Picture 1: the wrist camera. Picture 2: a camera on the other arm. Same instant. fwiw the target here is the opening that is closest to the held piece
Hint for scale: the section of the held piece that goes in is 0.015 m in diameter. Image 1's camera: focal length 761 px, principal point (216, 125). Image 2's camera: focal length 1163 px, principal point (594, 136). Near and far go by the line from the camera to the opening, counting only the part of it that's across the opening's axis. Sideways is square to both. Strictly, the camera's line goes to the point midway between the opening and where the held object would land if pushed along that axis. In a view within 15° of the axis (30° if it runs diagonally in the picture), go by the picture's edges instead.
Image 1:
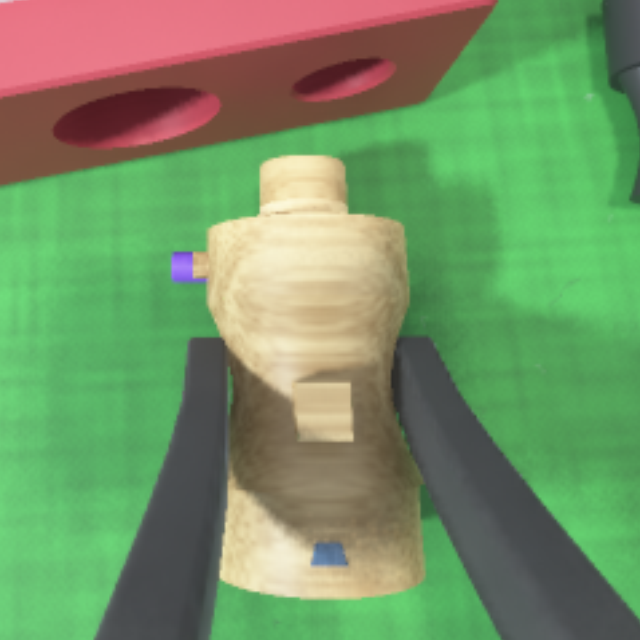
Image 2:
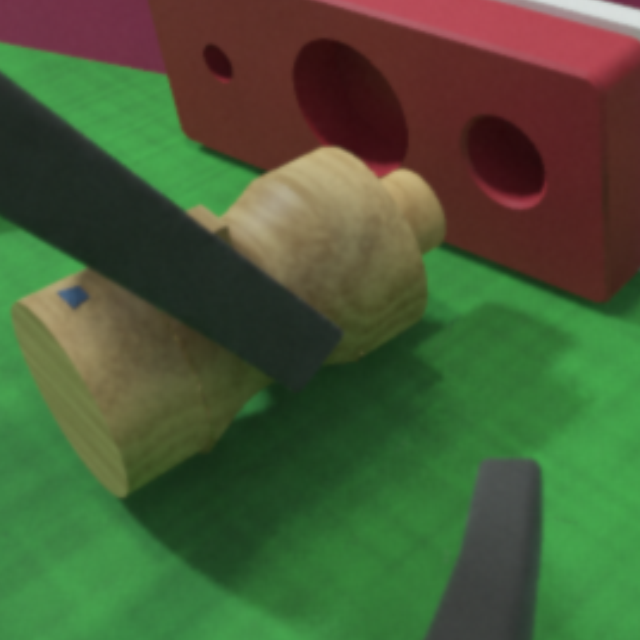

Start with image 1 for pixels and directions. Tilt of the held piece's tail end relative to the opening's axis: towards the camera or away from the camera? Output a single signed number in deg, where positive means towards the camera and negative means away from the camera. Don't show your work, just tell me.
2
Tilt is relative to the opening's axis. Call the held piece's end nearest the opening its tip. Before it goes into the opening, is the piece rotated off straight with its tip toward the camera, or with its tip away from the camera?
It's rotated with its tip away from the camera.
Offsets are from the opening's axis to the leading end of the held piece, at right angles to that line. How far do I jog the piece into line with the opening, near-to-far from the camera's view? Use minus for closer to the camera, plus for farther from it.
-4.0 mm
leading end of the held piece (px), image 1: (301, 165)
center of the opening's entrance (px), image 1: (342, 81)
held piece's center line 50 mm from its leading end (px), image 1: (314, 475)
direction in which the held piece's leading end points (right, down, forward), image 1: [0.00, -0.95, 0.30]
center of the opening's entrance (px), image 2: (502, 162)
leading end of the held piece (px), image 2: (419, 207)
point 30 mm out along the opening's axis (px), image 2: (387, 253)
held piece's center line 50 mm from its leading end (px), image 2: (153, 354)
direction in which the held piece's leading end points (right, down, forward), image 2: [0.69, -0.40, 0.60]
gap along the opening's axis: 12.1 mm
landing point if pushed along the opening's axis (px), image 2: (462, 174)
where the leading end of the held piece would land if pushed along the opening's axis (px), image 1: (286, 102)
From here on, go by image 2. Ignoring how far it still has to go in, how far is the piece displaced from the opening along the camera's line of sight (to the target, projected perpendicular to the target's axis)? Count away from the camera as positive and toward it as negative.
+10.8 mm
